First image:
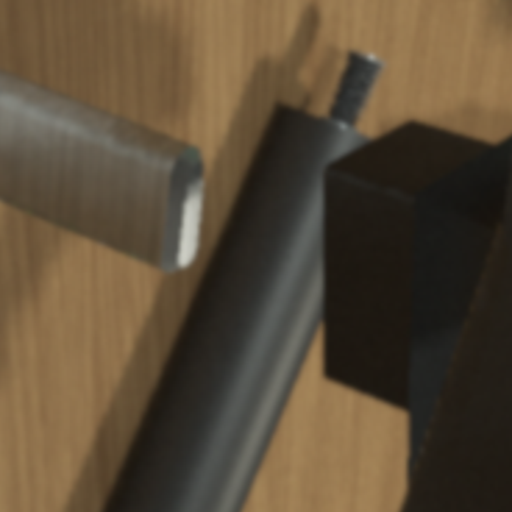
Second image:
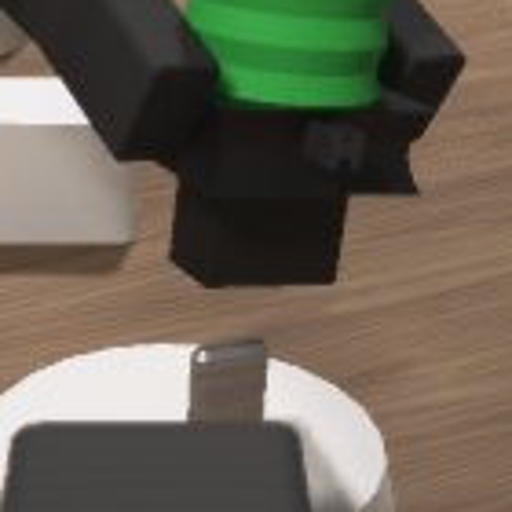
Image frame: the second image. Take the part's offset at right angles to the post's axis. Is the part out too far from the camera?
No

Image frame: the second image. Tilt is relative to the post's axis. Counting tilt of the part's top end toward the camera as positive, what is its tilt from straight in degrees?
-9.1°

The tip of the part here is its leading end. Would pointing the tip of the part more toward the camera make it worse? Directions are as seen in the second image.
Yes

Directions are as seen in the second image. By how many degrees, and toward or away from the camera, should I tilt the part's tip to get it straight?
9.1 degrees, away from the camera.

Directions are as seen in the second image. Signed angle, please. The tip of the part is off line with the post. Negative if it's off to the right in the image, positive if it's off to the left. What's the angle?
3.6°

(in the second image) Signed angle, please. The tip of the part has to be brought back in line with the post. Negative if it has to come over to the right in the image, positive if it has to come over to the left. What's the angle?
-3.6°

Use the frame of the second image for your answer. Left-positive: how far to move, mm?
2 mm

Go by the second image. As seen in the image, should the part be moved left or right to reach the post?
Left

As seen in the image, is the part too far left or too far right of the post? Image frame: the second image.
Too far right
